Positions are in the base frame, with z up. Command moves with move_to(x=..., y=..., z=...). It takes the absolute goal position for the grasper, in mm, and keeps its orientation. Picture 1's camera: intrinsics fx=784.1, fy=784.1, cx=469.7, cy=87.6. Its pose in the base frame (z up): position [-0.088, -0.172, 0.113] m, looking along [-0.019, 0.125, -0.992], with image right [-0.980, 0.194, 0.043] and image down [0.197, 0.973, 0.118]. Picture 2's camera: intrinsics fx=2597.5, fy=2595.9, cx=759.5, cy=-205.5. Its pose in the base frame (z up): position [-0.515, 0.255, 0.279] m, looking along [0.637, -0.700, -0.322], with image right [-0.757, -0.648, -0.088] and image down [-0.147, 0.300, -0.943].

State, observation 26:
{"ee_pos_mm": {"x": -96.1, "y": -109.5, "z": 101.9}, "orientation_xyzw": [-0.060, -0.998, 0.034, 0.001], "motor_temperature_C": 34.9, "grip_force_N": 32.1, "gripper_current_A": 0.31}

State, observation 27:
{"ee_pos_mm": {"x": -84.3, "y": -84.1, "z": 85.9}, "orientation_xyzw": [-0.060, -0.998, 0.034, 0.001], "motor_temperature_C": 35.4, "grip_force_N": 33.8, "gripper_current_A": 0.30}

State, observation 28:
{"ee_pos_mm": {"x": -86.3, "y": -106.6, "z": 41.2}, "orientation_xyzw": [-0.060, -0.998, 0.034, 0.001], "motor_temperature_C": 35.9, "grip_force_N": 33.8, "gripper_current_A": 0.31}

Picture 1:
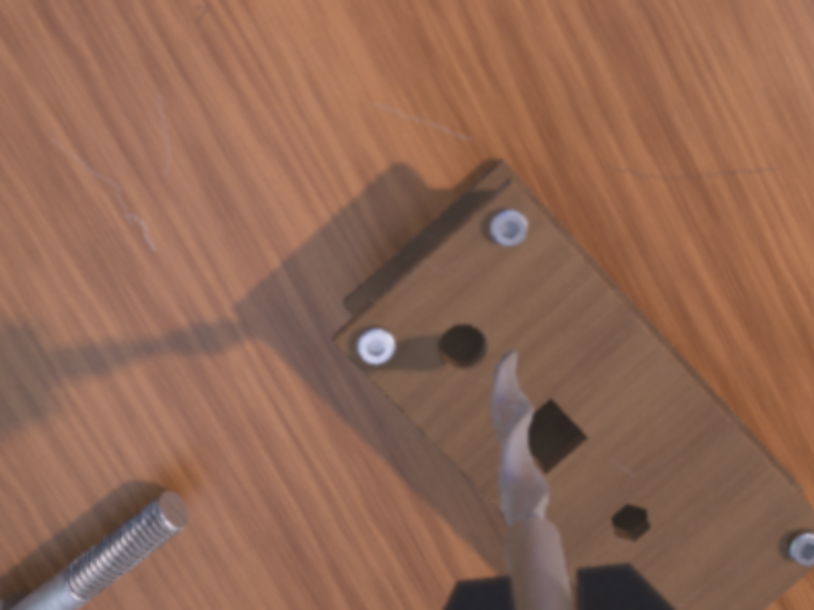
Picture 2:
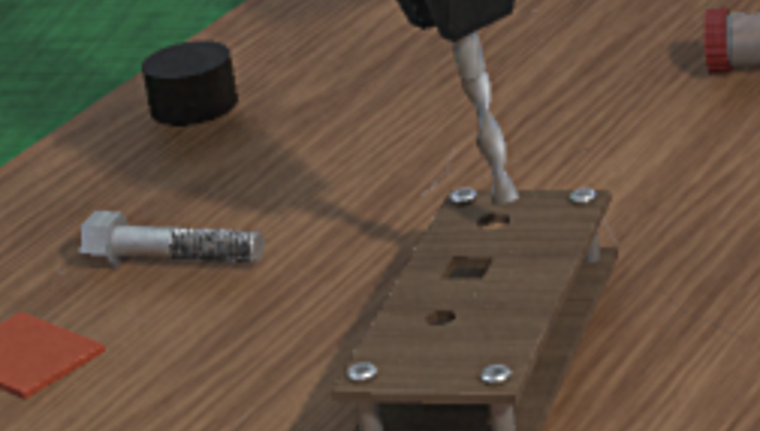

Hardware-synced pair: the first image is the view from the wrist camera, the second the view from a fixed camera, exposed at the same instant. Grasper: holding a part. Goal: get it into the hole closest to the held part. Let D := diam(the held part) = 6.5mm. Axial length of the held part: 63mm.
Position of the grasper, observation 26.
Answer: {"x": -96.1, "y": -109.5, "z": 101.9}
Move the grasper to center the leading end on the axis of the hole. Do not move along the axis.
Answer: move_to(x=-79.7, y=-107.6, z=41.2)
